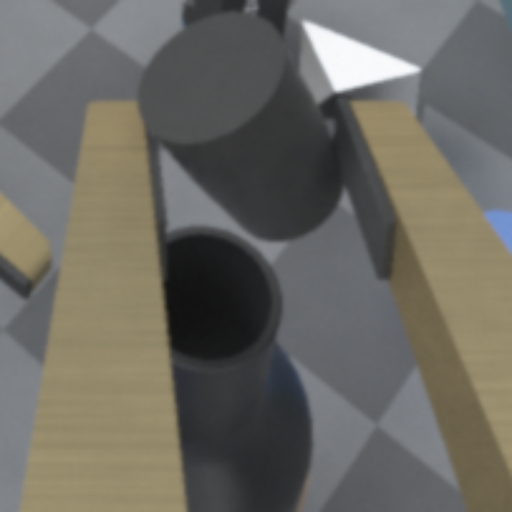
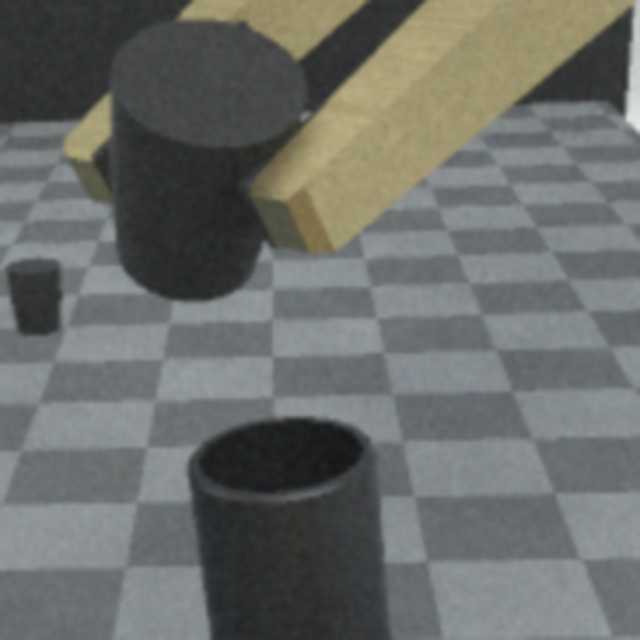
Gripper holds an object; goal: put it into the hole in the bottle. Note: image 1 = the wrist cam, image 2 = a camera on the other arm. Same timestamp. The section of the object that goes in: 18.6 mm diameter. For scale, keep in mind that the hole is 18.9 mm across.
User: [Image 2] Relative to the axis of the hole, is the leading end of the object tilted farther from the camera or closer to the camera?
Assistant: Farther
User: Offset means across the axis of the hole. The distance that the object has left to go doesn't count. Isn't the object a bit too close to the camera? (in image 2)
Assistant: No
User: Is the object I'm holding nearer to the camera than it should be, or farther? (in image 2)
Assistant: It's farther than it should be.
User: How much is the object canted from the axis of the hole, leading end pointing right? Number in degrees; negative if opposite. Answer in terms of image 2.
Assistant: -11
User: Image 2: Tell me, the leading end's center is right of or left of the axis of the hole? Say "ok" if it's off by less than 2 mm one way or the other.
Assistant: Left
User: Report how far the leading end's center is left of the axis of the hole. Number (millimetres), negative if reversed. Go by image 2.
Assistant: 7.8
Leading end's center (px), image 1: [287, 188]
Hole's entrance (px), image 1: [205, 294]
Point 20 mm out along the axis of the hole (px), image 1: [215, 221]
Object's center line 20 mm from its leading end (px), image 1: [222, 93]
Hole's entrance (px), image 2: [280, 454]
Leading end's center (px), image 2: [187, 250]
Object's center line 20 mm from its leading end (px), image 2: [205, 109]
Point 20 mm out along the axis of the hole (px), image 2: [262, 290]
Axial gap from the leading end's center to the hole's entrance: 23.8 mm
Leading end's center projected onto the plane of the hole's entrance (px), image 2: [211, 441]
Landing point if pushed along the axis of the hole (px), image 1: [268, 277]
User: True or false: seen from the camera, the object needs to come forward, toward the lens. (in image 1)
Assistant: True
